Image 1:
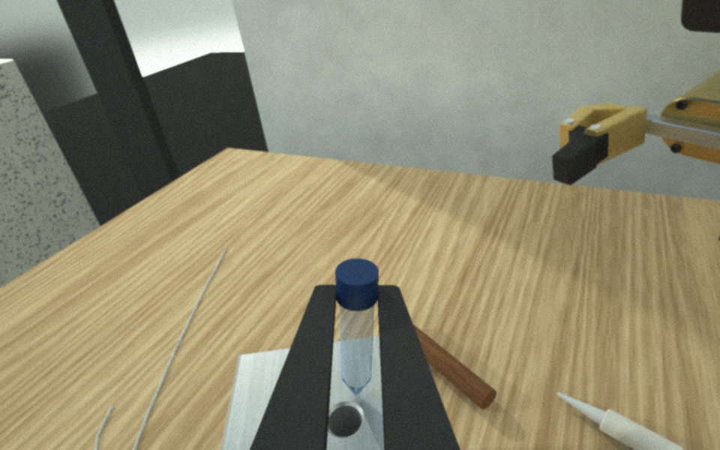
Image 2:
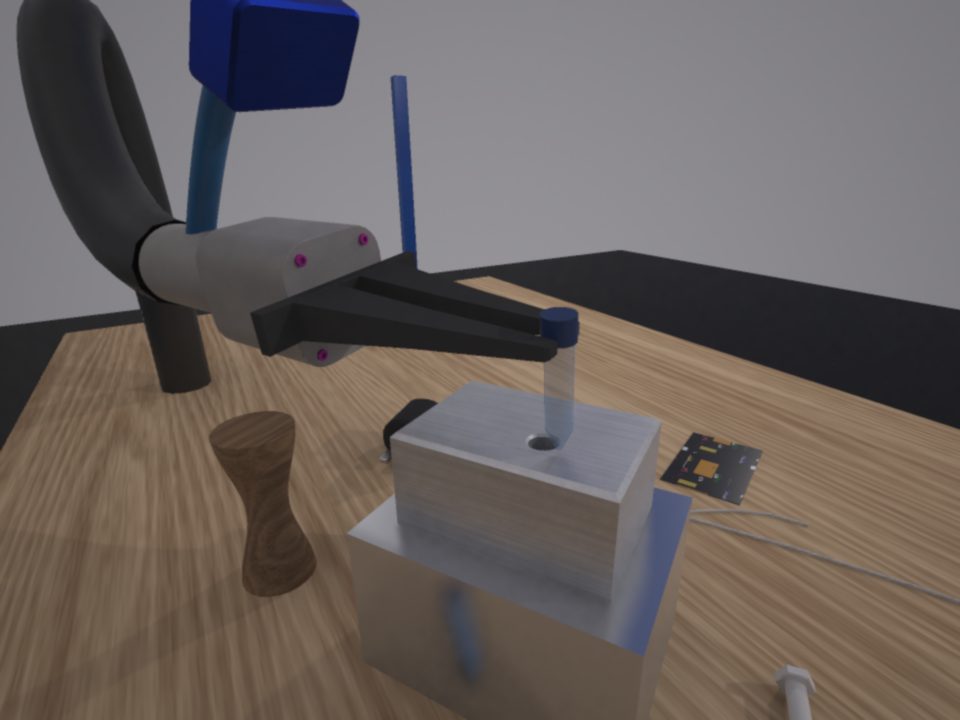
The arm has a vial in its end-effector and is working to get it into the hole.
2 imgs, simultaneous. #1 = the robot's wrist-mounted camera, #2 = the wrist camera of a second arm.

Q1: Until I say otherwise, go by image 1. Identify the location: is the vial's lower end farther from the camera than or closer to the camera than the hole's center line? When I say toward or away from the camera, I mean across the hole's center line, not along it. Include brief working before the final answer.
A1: Image 1: tip at (356, 392), hole at (344, 419)
Image 2: tip at (558, 448), hole at (542, 441)
Let g be the gap along the axis, d the offset away from image 1's camera, and s the offset to the right in image 1
s ≈ 5.7 mm
In image 1 it looks 7.4 mm out along the axis: 0.56 g + 0.83 d - 0.03 s = 7.4
In image 2 it looks -2.1 mm out along the axis: 0.87 g - 0.13 d - 0.47 s = -2.1
Solving: g = 1.8 mm, d = 7.9 mm
=> farther
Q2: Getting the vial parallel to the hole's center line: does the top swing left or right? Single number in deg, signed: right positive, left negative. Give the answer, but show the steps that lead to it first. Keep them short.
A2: Tip at (356, 392)
50 mm back along its center line: (357, 279)
If it were straight, that would be at (336, 282)
The difference has a component of 21.0 px right
At about 3.49 px/mm, that's 21.0 / 3.49 = 6.0 mm
Its top leans asin(6.0 / 50) = 7° that way, so its tip points left
=> -7
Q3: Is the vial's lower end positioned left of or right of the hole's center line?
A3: right
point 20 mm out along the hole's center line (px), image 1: (336, 380)
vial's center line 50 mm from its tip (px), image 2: (559, 322)
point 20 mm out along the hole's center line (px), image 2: (544, 394)
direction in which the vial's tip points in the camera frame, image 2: [0.06, 0.89, 0.45]
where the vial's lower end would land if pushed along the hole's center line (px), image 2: (558, 452)
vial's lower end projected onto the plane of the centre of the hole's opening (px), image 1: (356, 395)
